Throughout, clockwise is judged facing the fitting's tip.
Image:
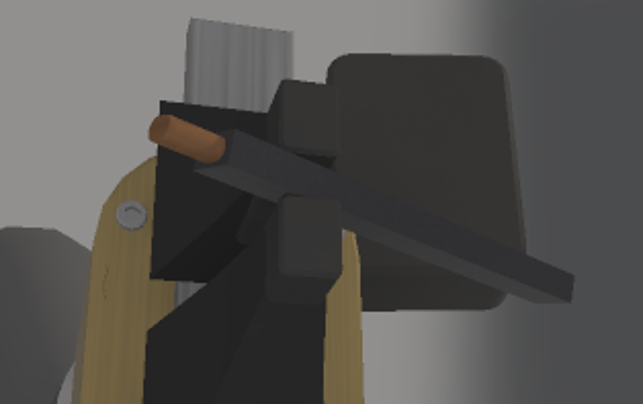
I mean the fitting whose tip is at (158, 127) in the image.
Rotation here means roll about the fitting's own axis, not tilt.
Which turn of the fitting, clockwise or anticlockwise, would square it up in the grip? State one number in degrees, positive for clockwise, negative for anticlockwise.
-15
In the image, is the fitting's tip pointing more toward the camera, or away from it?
Toward
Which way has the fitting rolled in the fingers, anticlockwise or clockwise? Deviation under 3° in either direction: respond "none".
Clockwise
